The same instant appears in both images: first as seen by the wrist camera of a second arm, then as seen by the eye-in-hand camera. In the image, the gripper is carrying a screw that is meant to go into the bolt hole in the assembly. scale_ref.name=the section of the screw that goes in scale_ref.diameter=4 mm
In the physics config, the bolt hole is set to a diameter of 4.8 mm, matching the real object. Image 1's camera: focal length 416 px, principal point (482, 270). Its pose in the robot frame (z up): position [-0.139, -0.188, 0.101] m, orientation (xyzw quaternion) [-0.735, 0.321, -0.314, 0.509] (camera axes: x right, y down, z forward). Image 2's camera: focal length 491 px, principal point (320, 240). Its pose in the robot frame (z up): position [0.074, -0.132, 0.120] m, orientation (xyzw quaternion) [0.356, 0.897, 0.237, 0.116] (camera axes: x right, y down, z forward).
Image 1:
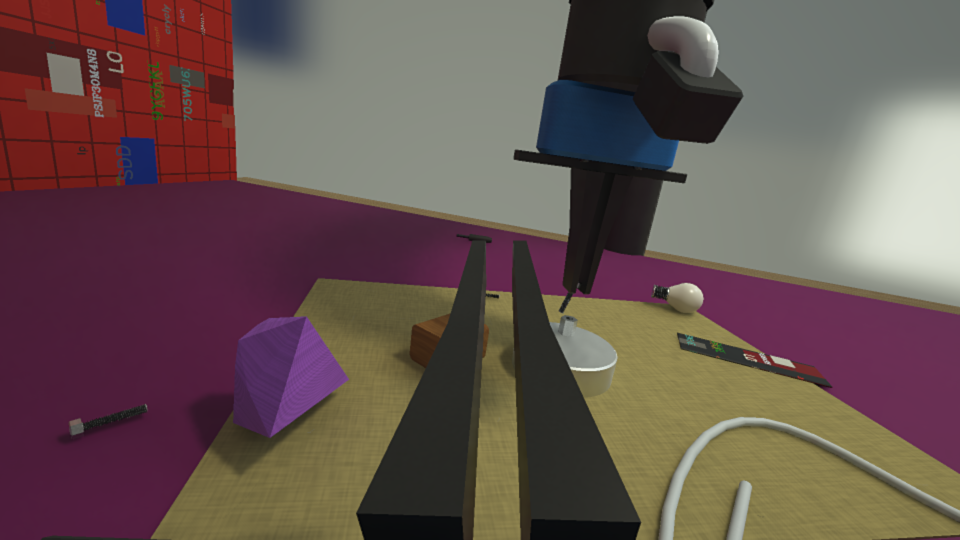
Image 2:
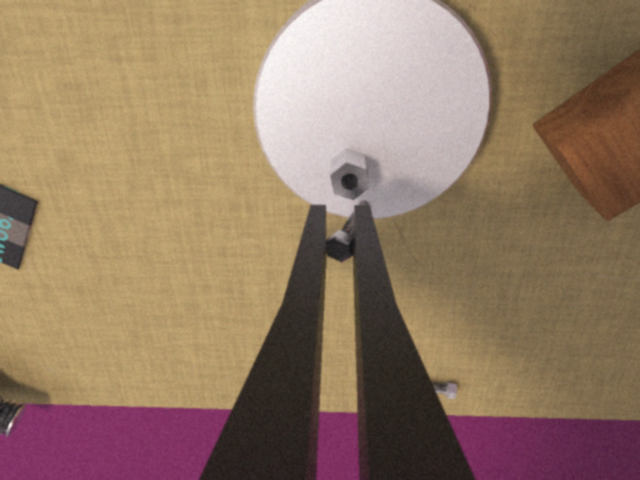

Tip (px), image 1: (560, 312)
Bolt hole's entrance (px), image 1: (569, 318)
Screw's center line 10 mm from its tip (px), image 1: (567, 299)
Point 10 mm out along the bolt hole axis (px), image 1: (572, 304)
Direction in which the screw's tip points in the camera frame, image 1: [-0.42, 0.88, 0.20]
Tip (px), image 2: (364, 206)
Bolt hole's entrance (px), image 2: (349, 181)
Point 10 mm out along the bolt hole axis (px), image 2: (350, 198)
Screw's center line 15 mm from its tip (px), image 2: (348, 232)
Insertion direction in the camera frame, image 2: [0.04, -0.51, 0.86]
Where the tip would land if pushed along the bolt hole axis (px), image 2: (364, 203)
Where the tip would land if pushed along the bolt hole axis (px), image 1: (560, 314)

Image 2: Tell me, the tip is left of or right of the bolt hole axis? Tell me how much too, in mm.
3.6 mm right

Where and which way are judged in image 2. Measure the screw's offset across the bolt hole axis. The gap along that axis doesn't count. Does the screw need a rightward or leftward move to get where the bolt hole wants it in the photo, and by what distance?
Leftward, 3.6 mm

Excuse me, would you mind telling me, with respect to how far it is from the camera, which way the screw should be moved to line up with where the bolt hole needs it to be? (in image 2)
Nearer the camera

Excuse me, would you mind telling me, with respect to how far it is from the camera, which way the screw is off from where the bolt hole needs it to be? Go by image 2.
Too far from the camera

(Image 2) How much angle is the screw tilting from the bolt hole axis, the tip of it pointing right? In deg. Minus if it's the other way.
17

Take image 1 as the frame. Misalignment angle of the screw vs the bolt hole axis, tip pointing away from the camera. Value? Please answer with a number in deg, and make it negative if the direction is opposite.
-8
